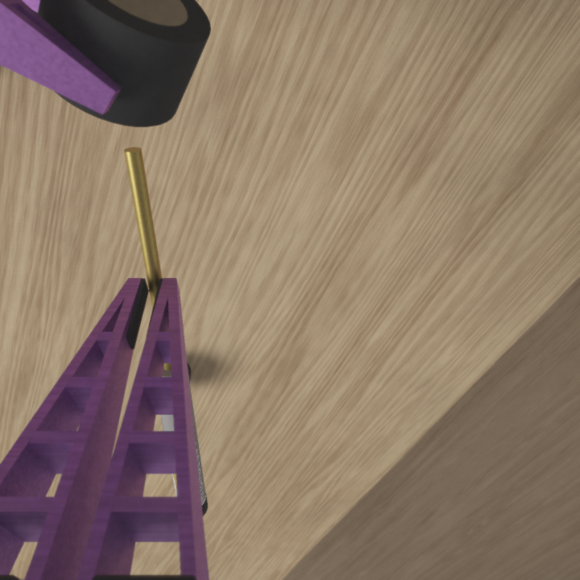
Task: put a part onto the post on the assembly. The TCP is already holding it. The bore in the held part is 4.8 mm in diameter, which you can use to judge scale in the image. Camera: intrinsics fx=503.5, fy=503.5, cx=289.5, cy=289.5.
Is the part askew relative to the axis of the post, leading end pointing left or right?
Left

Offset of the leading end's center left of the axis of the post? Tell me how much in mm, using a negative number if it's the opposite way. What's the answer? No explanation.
2.8

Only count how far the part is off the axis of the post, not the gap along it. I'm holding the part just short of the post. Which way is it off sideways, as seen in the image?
Left.

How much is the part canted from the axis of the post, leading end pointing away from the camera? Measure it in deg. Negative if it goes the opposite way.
24

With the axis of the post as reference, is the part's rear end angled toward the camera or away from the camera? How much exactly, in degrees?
Toward, 24°

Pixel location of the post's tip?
[132, 149]

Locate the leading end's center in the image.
[108, 80]

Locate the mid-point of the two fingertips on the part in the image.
[137, 83]

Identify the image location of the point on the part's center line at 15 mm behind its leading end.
[127, 20]

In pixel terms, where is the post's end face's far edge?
[132, 147]

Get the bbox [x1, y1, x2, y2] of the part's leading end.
[29, 34, 175, 129]

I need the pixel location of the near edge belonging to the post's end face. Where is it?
[133, 152]

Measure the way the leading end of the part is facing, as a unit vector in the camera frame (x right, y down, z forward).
[-0.50, 0.58, 0.64]

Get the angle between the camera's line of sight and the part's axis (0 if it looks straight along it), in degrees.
59°

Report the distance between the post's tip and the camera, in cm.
13.5 cm

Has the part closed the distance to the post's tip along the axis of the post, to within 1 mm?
No

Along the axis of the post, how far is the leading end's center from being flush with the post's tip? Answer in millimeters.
15.8 mm

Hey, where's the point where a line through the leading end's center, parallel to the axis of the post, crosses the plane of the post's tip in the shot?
[120, 148]
